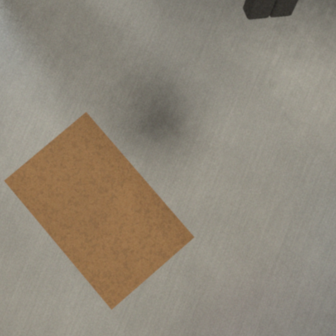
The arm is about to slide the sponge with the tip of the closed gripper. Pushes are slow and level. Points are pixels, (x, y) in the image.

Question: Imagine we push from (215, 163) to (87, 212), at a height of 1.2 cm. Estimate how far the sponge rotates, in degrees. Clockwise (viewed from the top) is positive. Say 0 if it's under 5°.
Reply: 0
